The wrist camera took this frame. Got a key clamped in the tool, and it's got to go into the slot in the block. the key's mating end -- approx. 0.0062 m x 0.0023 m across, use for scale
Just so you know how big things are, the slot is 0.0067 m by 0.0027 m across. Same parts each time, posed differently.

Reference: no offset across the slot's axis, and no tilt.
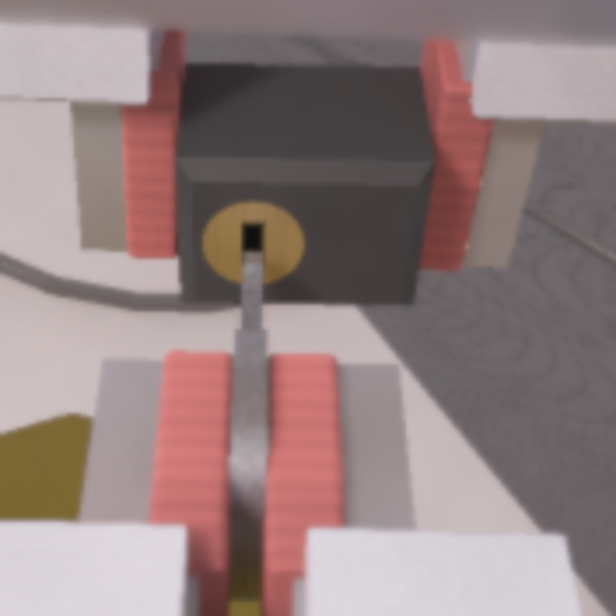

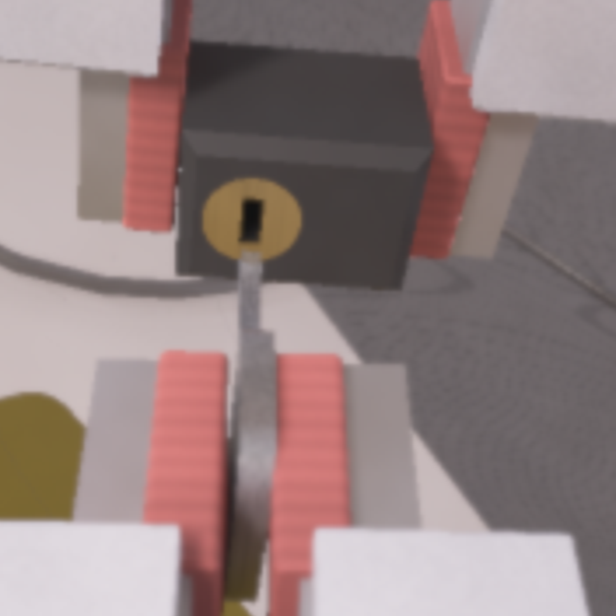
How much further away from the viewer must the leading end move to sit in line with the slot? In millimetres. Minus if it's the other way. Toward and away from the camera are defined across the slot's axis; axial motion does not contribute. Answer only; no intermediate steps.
-0.1
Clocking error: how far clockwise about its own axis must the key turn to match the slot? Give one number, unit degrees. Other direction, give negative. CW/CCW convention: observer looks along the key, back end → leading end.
0
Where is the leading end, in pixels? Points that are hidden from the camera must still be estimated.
[250, 257]
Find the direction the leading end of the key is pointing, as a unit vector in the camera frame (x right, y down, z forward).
[0.02, -0.74, 0.68]

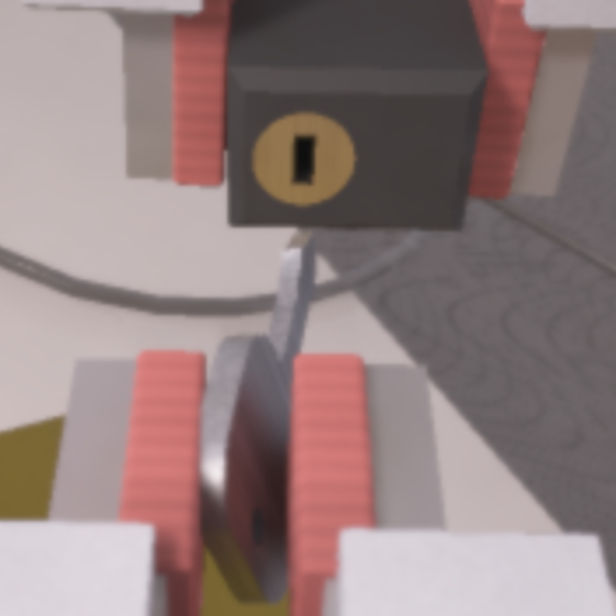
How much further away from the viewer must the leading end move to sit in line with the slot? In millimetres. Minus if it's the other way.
-4.3
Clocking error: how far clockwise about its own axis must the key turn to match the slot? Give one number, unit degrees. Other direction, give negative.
+16
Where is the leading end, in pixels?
[304, 238]
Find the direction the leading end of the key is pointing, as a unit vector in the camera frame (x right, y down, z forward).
[0.19, -0.80, 0.57]

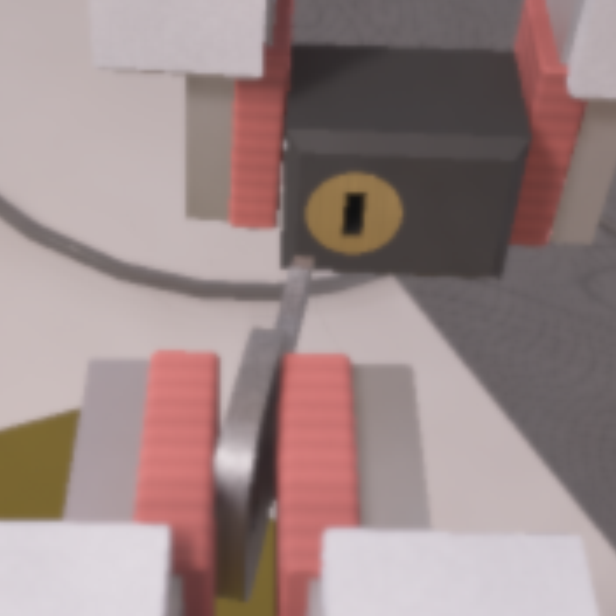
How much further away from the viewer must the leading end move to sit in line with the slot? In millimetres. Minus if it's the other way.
+2.5
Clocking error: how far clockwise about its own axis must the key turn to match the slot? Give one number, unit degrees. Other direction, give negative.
0
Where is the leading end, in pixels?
[303, 263]
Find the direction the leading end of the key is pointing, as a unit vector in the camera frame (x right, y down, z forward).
[0.20, -0.71, 0.67]

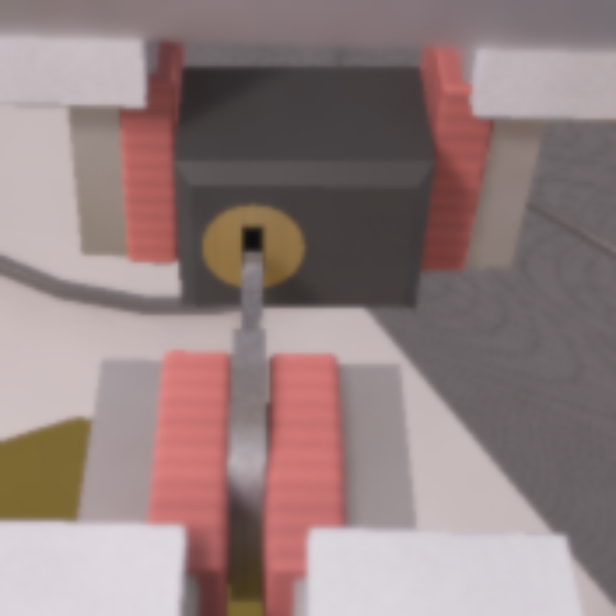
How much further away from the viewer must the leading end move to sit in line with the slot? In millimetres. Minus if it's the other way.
-0.2
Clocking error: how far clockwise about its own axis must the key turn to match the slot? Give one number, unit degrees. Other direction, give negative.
0
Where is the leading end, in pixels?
[252, 257]
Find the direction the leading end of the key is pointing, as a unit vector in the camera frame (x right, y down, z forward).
[0.03, -0.73, 0.68]

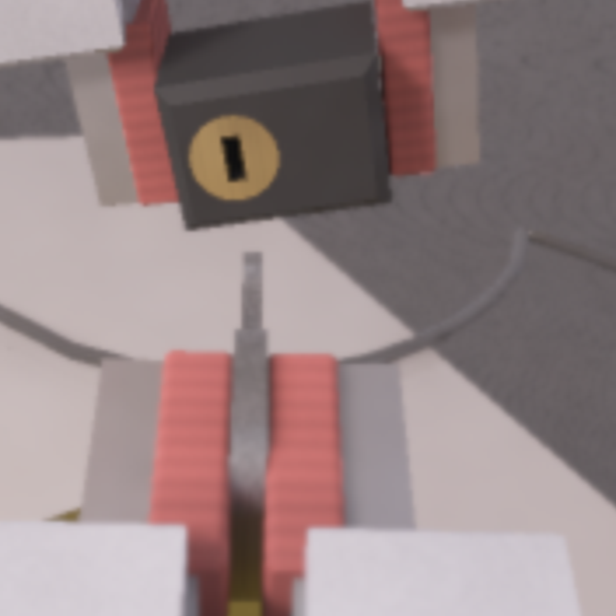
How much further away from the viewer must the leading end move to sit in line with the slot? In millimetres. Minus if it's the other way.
+0.3
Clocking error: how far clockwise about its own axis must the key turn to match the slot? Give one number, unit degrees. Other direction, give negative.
-11
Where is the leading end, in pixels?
[252, 257]
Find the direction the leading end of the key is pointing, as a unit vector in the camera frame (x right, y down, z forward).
[0.03, -0.74, 0.68]

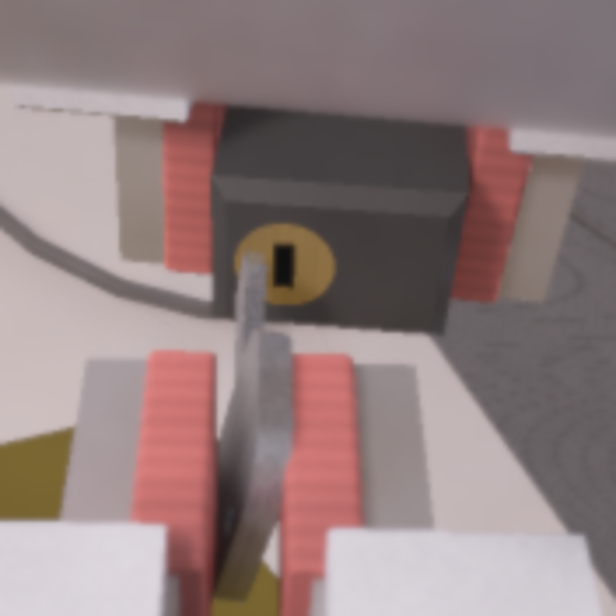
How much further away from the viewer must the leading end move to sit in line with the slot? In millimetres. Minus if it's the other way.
+2.2
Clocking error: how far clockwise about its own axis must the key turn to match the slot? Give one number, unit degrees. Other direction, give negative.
-12
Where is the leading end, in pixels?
[252, 257]
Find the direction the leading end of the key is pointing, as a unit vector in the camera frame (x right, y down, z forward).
[0.03, -0.74, 0.68]

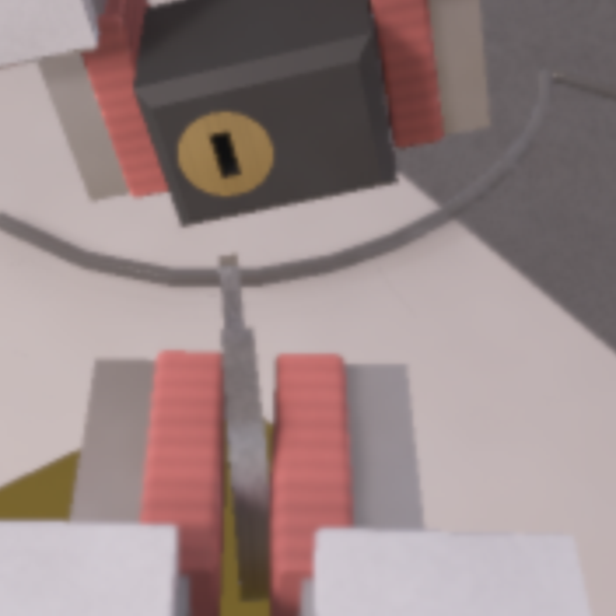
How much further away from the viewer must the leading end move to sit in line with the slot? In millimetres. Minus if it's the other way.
-2.7
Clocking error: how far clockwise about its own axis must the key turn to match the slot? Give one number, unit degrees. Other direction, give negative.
-12
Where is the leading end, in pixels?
[228, 261]
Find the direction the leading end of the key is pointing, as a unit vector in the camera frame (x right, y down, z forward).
[-0.05, -0.72, 0.69]
